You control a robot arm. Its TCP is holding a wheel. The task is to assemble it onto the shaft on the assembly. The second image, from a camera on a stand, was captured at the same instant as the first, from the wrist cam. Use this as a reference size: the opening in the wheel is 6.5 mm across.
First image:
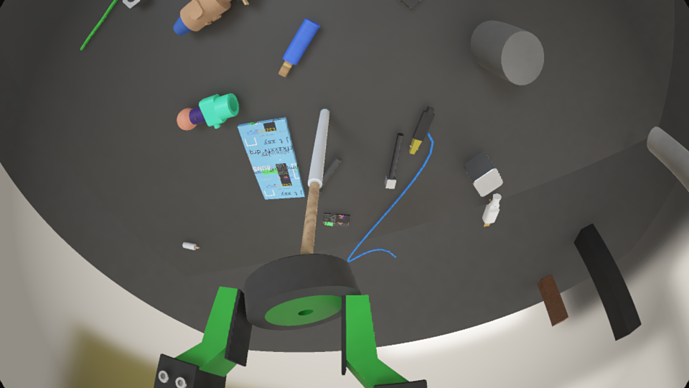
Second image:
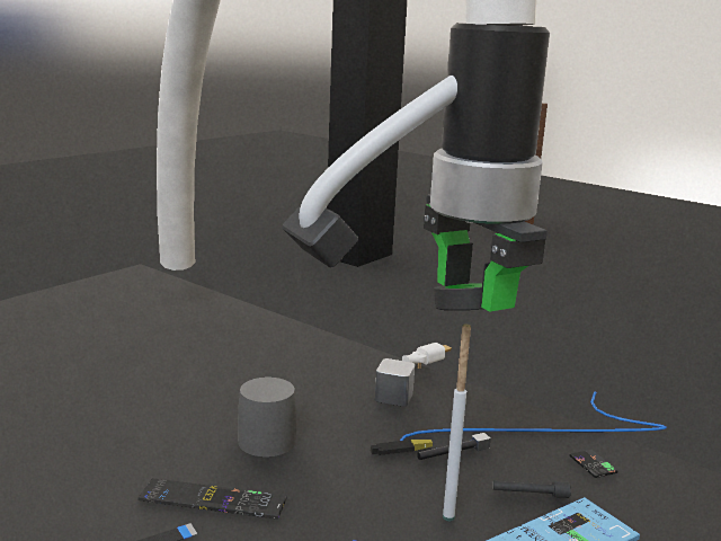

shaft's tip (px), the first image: [306, 254]
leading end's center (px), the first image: [298, 283]
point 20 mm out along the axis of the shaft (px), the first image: [302, 294]
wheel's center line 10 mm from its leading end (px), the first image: [303, 304]
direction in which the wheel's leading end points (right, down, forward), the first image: [-0.29, -0.67, 0.68]
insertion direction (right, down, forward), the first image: [-0.01, -0.68, 0.73]
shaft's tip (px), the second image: [466, 325]
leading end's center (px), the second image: [470, 306]
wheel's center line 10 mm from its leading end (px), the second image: [469, 291]
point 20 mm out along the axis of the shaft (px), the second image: [469, 297]
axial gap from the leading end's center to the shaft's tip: 15 mm
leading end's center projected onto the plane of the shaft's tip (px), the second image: [468, 326]
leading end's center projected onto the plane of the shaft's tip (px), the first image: [302, 254]
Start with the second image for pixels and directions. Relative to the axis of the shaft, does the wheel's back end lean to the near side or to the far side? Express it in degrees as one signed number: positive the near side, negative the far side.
-13.9
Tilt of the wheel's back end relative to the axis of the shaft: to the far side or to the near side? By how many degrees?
13.9° to the far side
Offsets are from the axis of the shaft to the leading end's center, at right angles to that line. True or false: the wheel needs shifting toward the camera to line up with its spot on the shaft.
False
